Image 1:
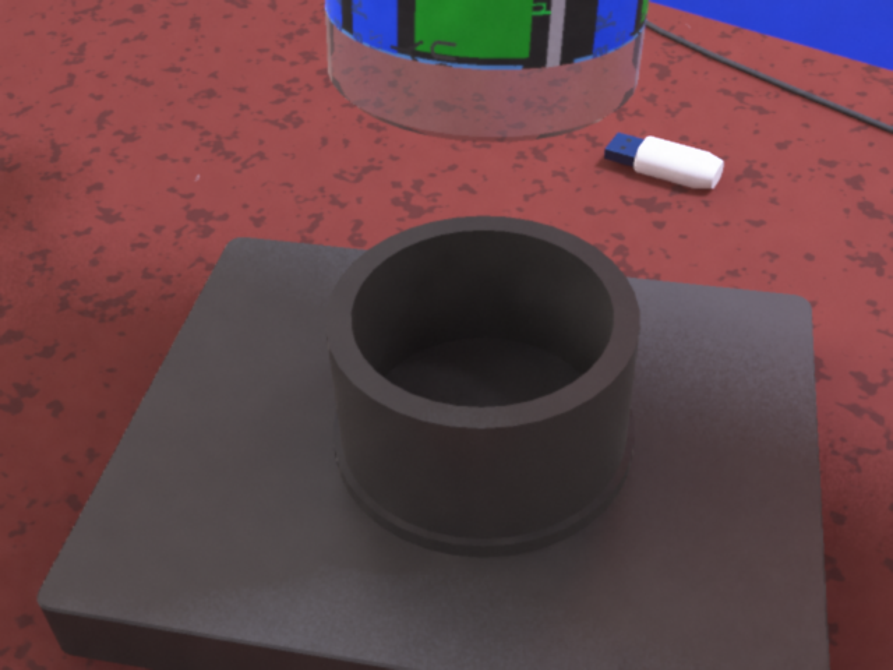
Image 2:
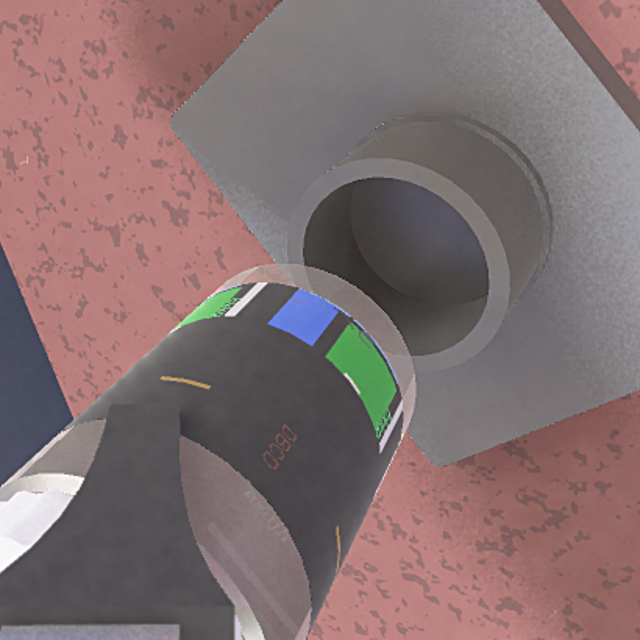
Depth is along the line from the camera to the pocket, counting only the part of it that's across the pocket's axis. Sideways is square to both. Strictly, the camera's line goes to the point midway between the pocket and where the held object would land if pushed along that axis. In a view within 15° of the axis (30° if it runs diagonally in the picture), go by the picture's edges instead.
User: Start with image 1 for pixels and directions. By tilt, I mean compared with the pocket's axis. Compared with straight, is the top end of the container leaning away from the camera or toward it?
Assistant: Away
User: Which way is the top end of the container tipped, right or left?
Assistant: It's tipped right.
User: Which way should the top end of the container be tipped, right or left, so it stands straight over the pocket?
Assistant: It should be tipped left.
